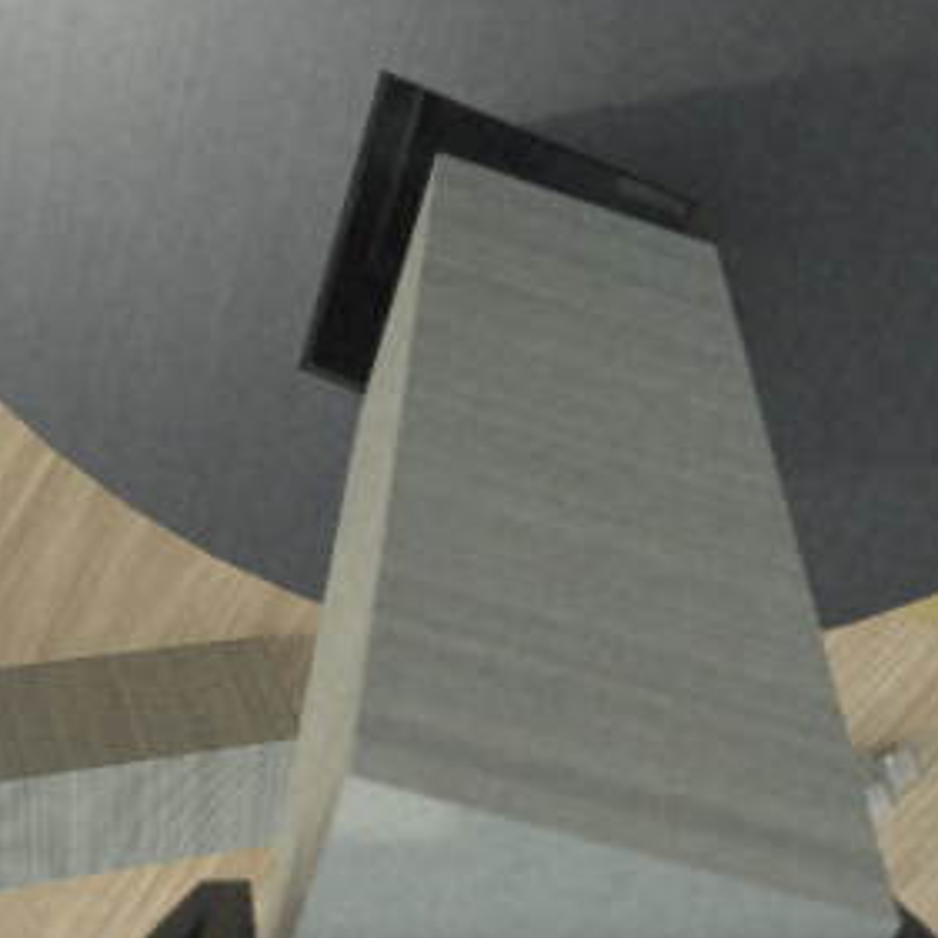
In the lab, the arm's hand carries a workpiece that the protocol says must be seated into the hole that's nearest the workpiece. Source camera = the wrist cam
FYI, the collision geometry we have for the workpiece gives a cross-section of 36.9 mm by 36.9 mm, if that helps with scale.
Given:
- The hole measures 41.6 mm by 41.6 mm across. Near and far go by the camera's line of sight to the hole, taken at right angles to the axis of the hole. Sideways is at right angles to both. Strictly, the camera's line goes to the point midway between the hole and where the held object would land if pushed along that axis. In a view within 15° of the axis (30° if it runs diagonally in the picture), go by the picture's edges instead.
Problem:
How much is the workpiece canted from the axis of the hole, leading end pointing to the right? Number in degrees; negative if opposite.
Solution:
-9

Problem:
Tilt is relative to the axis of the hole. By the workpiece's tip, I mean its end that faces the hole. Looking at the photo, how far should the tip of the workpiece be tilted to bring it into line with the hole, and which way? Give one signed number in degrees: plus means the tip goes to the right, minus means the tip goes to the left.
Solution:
9°

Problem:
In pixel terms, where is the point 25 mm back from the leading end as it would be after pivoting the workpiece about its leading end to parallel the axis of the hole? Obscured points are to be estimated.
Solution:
[492, 419]

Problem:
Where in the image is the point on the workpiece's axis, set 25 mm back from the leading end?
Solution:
[532, 411]

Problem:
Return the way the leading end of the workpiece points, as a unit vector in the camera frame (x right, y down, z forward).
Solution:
[0.00, -0.58, 0.82]

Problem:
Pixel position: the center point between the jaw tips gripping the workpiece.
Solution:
[539, 934]

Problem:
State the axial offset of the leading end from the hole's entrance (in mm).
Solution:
5.7

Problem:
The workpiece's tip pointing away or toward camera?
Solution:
away

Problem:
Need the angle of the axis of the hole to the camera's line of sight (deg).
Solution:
25

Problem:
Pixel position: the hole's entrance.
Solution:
[490, 291]

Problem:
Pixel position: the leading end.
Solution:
[531, 334]
